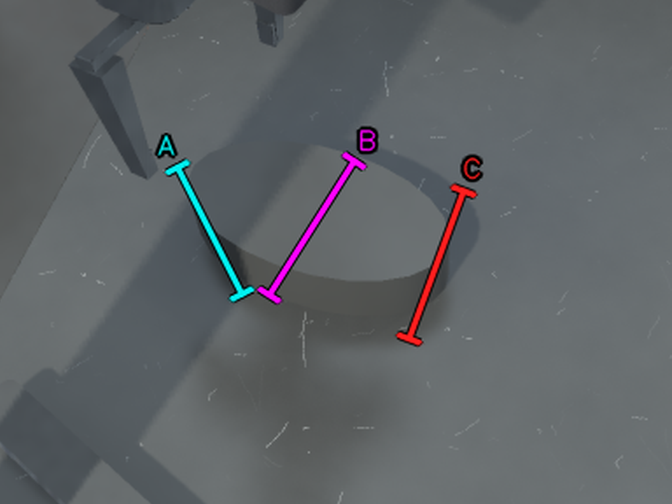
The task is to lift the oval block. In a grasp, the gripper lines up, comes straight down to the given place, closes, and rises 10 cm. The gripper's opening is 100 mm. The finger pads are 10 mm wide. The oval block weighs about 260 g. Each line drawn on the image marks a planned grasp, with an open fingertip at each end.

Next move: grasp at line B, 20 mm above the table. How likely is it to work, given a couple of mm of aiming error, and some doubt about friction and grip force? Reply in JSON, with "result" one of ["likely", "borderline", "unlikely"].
{"result": "likely"}
